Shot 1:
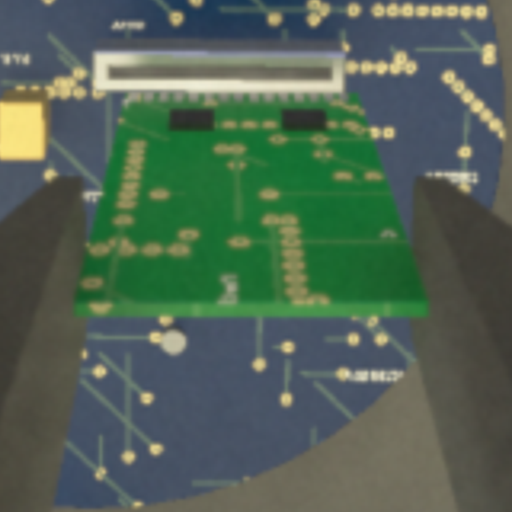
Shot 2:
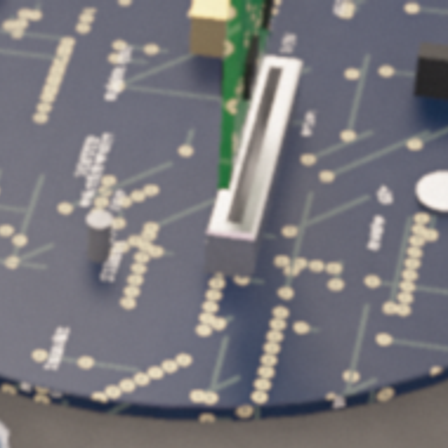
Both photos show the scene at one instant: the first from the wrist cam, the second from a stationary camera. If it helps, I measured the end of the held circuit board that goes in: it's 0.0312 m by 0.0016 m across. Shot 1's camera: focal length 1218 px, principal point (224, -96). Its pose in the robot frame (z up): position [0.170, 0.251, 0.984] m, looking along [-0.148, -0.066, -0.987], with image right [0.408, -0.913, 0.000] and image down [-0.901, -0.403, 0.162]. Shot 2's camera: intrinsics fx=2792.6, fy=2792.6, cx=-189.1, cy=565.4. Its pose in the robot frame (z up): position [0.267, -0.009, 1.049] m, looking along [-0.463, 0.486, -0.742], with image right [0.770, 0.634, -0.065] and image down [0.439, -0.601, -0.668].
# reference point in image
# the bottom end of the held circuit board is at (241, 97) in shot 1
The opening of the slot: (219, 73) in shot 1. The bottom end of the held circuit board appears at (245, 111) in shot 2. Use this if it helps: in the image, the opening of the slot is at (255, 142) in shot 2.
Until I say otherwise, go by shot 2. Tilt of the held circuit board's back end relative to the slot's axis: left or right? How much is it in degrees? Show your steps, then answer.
Leading end at (245, 111)
10 mm back along its center line: (249, 46)
If it were straight, that would be at (249, 46)
The difference has a component of 0.0 px left
At about 8.31 px/mm, that's 0.0 / 8.31 = 0.0 mm
Its back end leans asin(0.0 / 10) = 0° that way
=> 0°

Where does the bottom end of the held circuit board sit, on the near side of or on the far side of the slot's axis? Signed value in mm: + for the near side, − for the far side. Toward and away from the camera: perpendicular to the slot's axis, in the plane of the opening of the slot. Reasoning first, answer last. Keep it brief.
Shot 2: leading end at (245, 111), slot at (255, 142)
Shot 1: leading end at (241, 97), slot at (219, 73)
Let g be the gap along the axis, d the offset away from shot 2's camera, and s the offset to the right in shot 2
s ≈ -1.5 mm
In shot 2 it looks 3.7 mm out along the axis: 0.77 g + 0.64 d = 3.7
In shot 1 it looks 3.0 mm across the axis (right is positive): -0.99 d - 0.13 s = 3.0
Solving: g = 7.2 mm, d = -2.8 mm
=> +2.8
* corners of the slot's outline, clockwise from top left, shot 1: (107, 64), (332, 67), (332, 81), (107, 79)
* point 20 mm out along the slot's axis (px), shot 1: (219, 121)
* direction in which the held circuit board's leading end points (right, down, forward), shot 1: [0.00, -0.16, 0.99]
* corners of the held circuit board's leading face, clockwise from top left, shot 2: (259, 34), (271, 35), (230, 193), (217, 191)
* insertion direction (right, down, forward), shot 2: [0.06, 0.67, 0.74]
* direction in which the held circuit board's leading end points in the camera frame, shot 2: [0.06, 0.67, 0.74]
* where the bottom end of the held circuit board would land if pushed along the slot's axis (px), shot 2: (242, 156)
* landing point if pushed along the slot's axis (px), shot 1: (240, 81)
